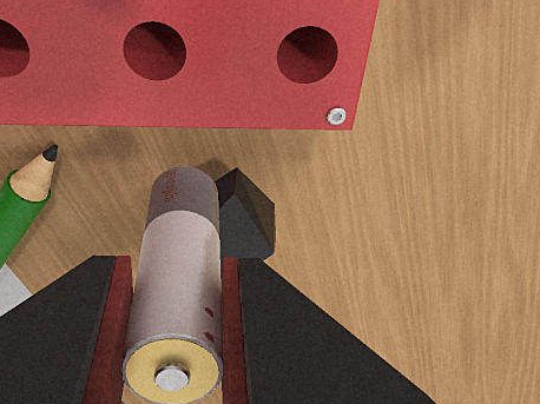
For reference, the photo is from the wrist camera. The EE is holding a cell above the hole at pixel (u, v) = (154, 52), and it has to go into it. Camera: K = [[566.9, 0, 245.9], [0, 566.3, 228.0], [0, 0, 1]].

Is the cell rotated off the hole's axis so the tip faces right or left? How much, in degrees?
right, 1°

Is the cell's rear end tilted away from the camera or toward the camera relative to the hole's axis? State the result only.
toward

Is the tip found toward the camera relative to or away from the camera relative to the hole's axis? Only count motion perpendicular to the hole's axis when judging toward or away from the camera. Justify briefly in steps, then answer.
Tip at (184, 195), hole at (154, 52)
Gap along the axis ≈ 34.7 mm
Pushed straight in, it lands at (188, 109)
Its miss has a component of 52.5 px away from the camera
Scale that way ≈ 3.63 px/mm
Offset = 52.5 / 3.63 = 14.5 mm
Final answer: away

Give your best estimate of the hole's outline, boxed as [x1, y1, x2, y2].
[123, 21, 186, 80]

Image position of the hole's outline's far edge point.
(153, 80)

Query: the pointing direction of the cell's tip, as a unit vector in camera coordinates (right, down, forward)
[-0.06, -0.55, 0.84]
